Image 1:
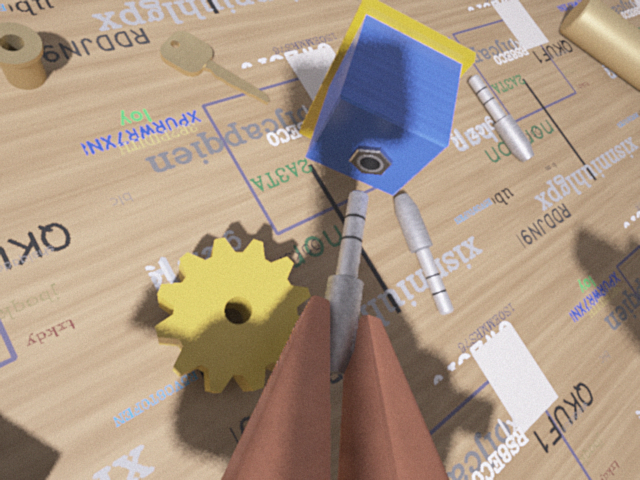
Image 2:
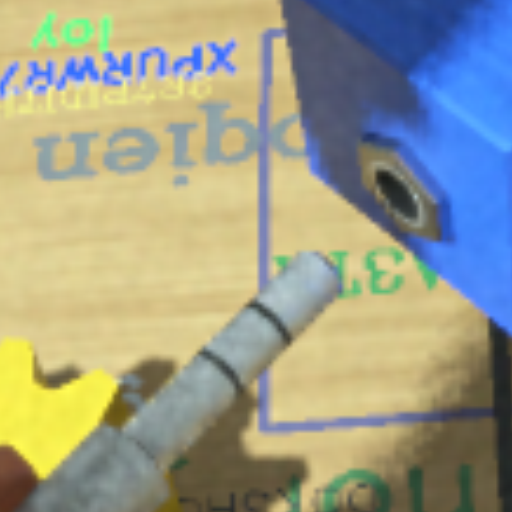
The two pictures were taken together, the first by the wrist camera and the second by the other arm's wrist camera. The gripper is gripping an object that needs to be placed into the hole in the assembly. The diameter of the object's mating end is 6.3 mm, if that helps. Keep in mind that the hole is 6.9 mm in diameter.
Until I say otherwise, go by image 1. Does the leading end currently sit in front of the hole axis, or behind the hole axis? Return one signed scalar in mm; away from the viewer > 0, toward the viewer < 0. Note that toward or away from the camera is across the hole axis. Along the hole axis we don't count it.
+3
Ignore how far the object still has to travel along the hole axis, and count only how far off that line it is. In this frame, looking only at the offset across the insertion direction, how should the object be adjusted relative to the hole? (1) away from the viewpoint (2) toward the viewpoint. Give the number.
2
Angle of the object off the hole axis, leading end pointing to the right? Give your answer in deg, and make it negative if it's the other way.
-5.2
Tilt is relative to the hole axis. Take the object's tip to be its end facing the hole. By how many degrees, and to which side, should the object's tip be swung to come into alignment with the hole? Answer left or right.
5.2 degrees, right
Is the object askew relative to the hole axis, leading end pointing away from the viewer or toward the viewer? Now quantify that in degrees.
1.8 degrees toward
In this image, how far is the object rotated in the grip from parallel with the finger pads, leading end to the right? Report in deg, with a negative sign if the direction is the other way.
-5.5
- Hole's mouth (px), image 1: (370, 163)
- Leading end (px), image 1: (359, 193)
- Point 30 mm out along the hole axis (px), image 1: (349, 243)
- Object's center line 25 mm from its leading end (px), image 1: (348, 265)
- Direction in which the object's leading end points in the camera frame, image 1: [0.17, -0.90, 0.40]
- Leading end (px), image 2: (326, 267)
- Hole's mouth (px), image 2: (397, 194)
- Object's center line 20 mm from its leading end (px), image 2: (198, 394)
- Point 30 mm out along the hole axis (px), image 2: (187, 366)
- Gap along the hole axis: 11 mm
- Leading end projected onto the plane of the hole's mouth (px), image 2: (398, 208)
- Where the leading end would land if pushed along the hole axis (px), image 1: (366, 167)
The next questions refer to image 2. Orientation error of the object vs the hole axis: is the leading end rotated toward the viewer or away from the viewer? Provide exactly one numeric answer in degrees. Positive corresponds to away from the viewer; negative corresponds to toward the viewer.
+2.6
